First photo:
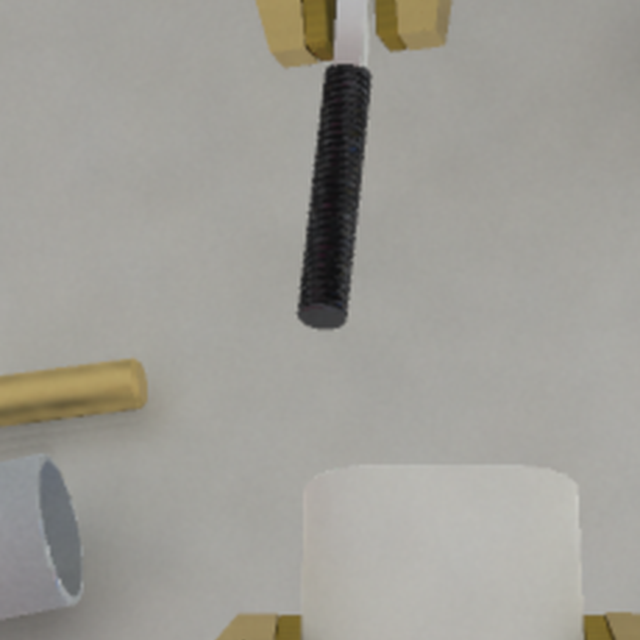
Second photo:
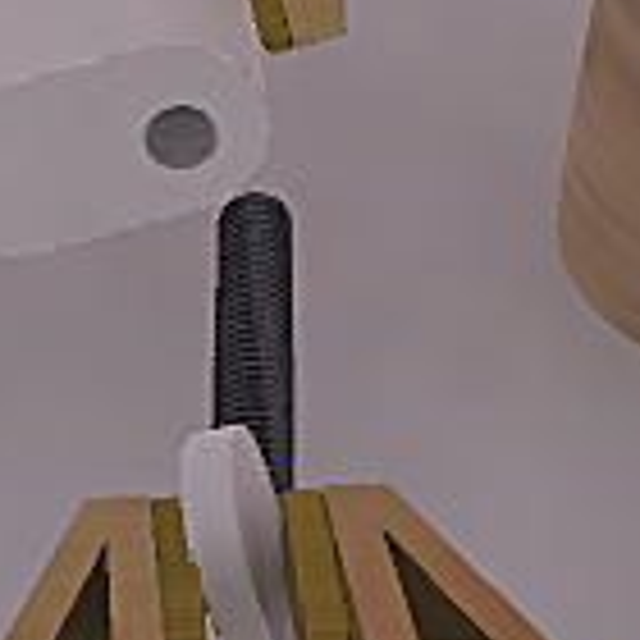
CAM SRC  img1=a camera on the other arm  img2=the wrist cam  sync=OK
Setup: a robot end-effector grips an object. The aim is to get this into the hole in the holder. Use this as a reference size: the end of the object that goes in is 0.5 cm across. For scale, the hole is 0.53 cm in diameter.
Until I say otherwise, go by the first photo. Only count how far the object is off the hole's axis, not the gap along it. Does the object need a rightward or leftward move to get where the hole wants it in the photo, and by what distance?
Rightward, 4.9 mm
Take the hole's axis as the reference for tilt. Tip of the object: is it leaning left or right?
Left.
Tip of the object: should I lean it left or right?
Right.
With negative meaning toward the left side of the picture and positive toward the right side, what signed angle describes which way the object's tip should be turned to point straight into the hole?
+5°
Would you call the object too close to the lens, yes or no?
Yes
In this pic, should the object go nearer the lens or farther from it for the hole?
Farther
